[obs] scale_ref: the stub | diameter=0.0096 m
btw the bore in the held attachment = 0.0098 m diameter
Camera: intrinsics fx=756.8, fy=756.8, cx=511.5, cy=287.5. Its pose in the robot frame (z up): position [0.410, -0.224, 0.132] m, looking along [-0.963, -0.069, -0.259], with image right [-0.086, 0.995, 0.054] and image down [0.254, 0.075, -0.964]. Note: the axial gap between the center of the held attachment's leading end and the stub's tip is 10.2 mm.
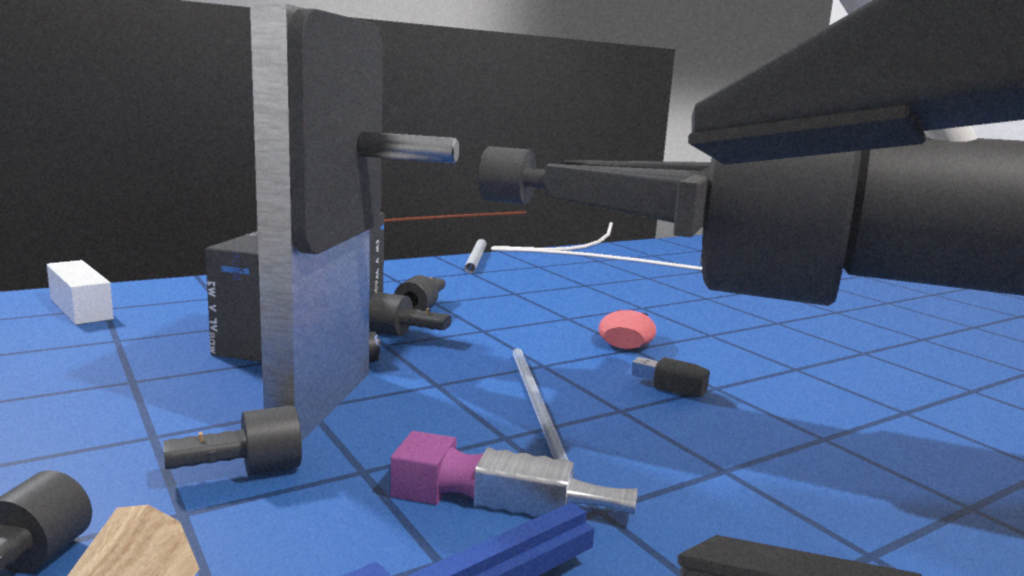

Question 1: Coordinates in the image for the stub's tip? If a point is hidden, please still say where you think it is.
[456, 150]
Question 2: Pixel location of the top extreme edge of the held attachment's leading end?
[489, 146]
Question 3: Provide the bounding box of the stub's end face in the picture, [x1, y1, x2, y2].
[453, 140, 459, 161]
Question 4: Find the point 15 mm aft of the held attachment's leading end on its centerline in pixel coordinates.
[523, 176]
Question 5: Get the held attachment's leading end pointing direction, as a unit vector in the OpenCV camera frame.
[-0.95, -0.13, 0.29]
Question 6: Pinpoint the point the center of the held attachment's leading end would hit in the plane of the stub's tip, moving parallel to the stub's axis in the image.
[462, 171]
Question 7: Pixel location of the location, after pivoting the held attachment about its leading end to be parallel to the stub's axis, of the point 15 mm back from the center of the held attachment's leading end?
[524, 176]
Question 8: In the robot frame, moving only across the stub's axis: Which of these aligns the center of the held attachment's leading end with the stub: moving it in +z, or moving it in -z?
+z
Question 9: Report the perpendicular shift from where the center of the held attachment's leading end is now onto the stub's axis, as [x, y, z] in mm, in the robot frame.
[10.9, -1.0, 9.0]
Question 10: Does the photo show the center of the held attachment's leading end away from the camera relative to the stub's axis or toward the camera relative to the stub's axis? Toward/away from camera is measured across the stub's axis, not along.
Away
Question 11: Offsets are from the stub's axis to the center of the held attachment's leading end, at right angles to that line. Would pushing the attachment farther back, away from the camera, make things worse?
Yes
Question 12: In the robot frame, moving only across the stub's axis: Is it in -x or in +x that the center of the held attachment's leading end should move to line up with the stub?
+x
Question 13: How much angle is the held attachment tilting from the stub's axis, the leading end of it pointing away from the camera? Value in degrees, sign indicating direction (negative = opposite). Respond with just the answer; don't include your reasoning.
8
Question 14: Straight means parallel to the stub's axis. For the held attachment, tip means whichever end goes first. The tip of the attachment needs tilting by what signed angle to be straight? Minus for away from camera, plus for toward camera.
+8°
